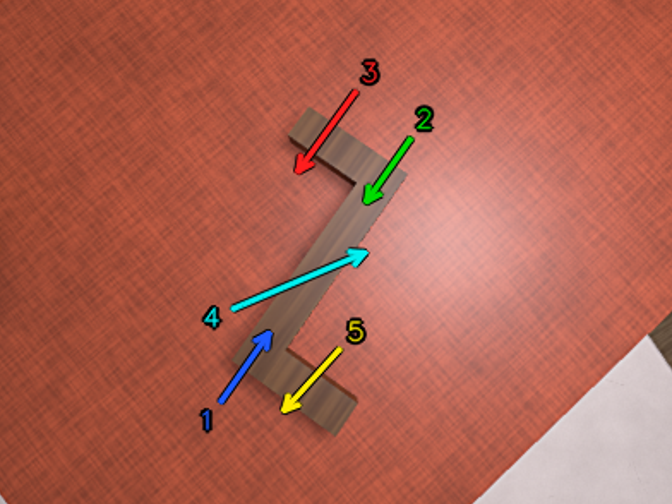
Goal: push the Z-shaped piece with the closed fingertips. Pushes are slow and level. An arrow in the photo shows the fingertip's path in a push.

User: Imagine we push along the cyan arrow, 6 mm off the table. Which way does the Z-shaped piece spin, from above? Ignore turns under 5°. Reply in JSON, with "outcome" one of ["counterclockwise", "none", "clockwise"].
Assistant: {"outcome": "counterclockwise"}
